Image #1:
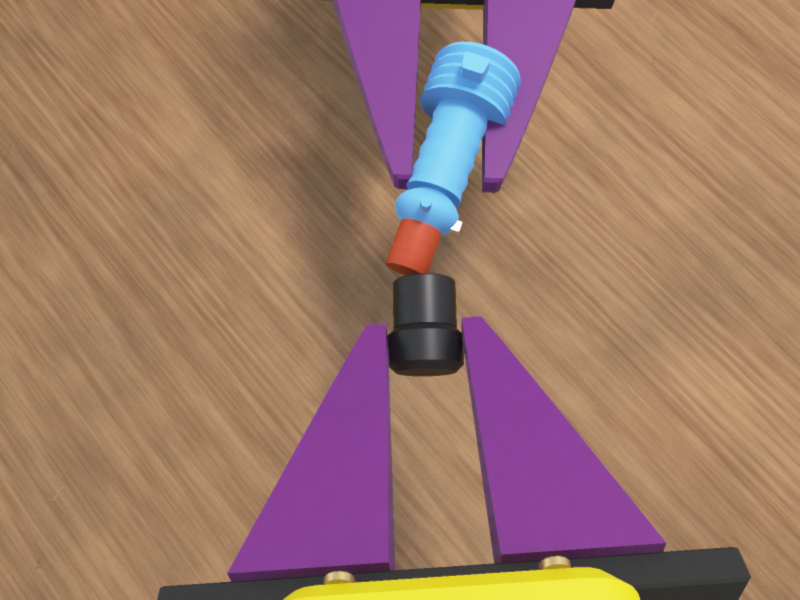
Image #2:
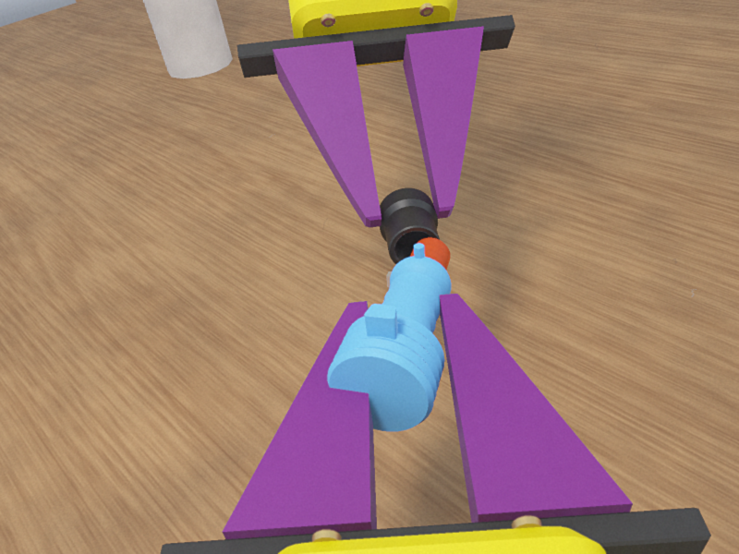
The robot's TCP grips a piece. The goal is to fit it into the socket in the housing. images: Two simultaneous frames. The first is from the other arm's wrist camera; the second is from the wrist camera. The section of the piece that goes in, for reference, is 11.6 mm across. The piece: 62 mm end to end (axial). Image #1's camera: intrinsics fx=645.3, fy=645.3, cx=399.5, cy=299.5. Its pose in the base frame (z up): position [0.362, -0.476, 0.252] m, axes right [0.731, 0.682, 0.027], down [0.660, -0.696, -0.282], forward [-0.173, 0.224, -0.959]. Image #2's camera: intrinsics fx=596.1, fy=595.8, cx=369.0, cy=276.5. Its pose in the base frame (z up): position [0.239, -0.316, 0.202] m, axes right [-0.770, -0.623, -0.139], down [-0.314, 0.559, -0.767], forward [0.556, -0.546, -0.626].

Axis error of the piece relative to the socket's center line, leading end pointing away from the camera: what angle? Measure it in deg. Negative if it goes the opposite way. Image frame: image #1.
3

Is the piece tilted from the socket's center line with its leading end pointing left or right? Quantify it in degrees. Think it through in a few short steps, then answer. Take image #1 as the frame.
Leading end at (405, 271)
50 mm back along its center line: (465, 105)
If it were straight, that would be at (403, 101)
The difference has a component of 62.4 px right
At about 3.57 px/mm, that's 62.4 / 3.57 = 17.5 mm
Its tail end leans asin(17.5 / 50) = 20° that way, so its leading end points left
Answer: left, 20°

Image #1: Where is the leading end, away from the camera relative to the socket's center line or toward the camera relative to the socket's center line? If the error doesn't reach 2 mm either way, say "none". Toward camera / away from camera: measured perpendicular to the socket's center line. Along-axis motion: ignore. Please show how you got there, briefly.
Image #1: leading end at (405, 271), socket at (424, 281)
Image #2: leading end at (432, 253), socket at (414, 249)
Let g be the gap along the axis, d the offset away from image #1's camera, and s the offset to the right in image #1
s ≈ -4.9 mm
In image #1 it looks 2.9 mm out along the axis: 0.96 g - 0.27 d = 2.9
In image #2 it looks 2.6 mm out along the axis: 0.57 g + 0.81 d - 0.13 s = 2.6
Solving: g = 3.1 mm, d = 0.2 mm
Answer: none
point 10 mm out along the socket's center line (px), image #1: (423, 245)
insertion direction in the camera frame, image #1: [0.01, 0.97, -0.24]
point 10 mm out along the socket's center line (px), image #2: (419, 267)
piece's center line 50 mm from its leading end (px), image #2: (391, 360)
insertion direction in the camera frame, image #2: [-0.08, -0.59, 0.81]
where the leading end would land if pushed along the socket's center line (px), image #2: (430, 247)
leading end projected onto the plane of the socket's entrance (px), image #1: (405, 282)

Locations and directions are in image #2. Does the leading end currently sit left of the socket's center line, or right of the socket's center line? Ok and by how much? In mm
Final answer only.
right, 4.8 mm
